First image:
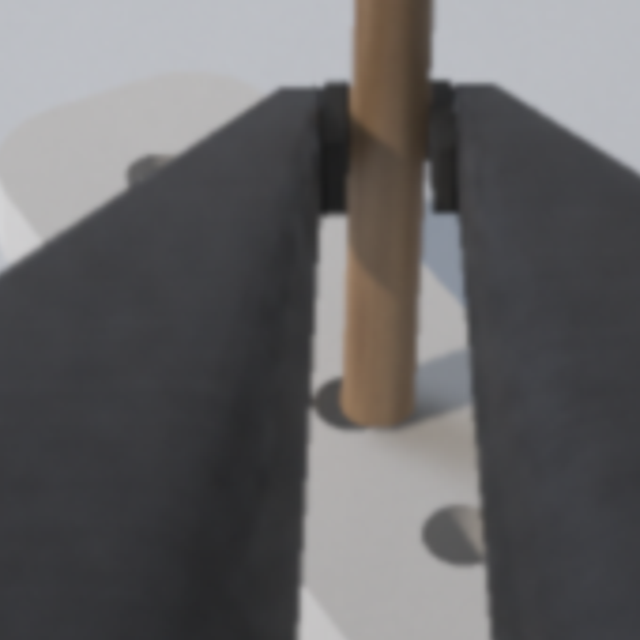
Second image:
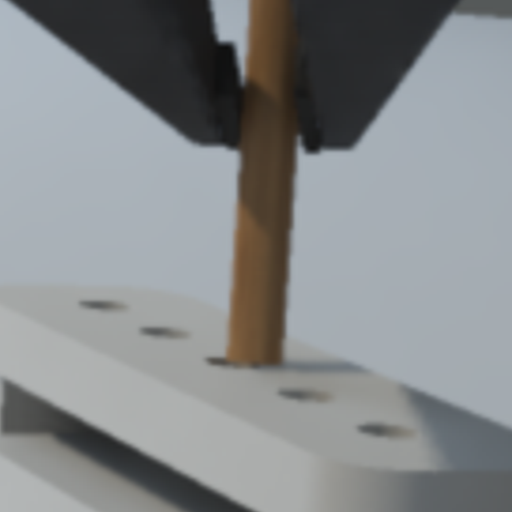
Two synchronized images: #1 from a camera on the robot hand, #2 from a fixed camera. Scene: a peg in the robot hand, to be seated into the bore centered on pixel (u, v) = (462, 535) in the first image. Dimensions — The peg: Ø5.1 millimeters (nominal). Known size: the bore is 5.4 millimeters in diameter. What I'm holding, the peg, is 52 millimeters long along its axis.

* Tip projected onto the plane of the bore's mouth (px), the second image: (254, 365)
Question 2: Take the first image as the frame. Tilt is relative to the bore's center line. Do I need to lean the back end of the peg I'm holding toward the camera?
Yes.
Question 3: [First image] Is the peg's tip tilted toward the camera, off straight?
Yes.
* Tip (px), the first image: (378, 403)
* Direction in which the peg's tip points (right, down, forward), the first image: [-0.07, 0.87, 0.49]
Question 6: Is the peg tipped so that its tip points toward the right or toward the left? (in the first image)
Its tip points toward the right.
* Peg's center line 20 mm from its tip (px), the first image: (387, 165)
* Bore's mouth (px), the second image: (307, 395)
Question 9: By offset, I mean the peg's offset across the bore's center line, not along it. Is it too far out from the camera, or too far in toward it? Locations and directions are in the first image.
Too far out from the camera, 11 mm.
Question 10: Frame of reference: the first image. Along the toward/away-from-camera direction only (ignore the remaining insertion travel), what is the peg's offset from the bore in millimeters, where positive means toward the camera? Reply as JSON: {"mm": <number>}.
{"mm": -11}
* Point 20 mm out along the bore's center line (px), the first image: (487, 310)
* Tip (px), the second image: (254, 361)
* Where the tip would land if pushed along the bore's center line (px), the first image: (377, 406)
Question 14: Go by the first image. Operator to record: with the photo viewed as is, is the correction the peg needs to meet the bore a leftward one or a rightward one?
Rightward
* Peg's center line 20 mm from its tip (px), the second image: (269, 132)
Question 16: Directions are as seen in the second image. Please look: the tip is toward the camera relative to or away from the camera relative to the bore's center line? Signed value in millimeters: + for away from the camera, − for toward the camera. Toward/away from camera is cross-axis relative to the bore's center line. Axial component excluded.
+12
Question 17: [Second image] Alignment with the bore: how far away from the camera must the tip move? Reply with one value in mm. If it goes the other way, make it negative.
-12
